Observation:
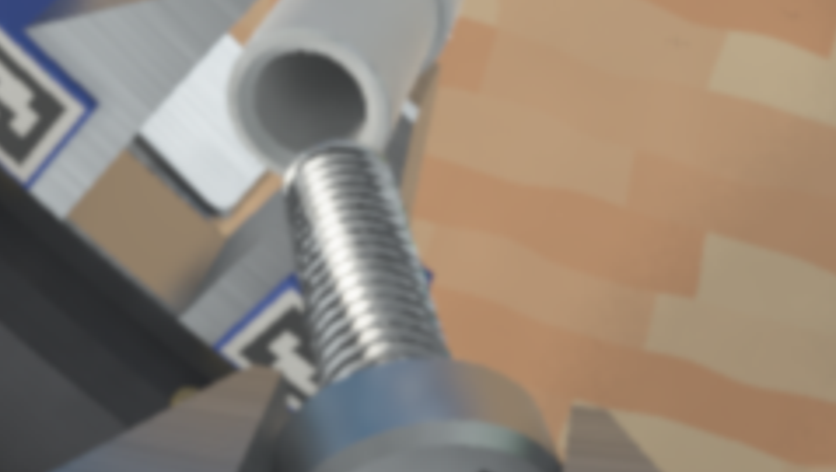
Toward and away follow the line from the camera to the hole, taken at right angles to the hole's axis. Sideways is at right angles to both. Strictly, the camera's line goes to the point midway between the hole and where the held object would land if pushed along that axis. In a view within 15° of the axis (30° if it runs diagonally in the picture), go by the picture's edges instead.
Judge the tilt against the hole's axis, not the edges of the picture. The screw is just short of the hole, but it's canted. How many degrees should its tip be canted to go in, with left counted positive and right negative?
-21°
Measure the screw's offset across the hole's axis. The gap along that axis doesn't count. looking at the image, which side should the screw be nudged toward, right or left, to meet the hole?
left
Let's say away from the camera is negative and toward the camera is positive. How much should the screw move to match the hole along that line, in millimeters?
+0.6 mm
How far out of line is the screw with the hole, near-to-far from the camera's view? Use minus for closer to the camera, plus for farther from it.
+0.6 mm
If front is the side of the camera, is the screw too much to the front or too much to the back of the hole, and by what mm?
Too much to the back, 0.6 mm.
